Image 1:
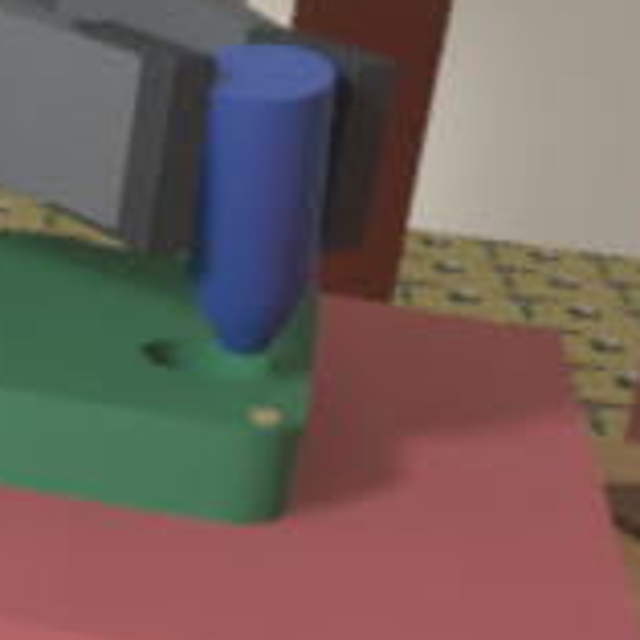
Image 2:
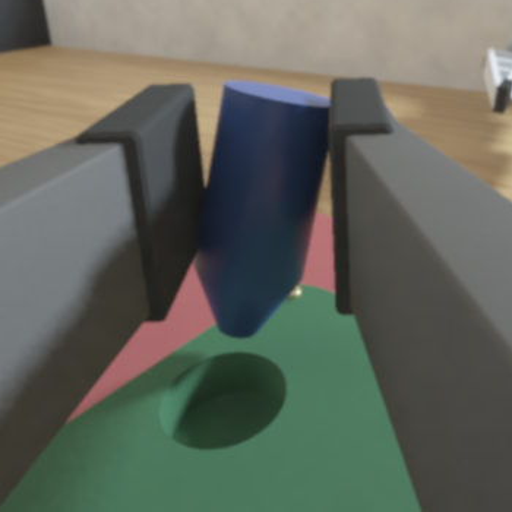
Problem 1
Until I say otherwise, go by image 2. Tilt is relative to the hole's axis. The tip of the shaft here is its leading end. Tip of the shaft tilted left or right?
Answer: Left
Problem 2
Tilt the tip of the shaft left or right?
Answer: Right
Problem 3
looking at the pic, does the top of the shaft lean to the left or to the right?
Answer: right
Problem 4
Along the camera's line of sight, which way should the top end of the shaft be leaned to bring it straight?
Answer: Toward the camera
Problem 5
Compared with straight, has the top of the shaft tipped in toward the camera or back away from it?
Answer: It has tipped 5 degrees back away from the camera.
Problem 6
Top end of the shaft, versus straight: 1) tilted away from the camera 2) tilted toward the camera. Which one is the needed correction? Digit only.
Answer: 2
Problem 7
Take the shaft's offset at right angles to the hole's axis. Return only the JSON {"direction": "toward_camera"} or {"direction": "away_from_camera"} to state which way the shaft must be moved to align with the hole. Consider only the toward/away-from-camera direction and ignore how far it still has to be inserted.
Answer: {"direction": "toward_camera"}
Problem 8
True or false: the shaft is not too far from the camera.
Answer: False
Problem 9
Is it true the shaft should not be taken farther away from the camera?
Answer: Yes
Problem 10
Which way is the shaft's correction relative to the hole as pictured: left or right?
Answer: Left
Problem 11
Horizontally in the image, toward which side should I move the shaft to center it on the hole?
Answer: The left.
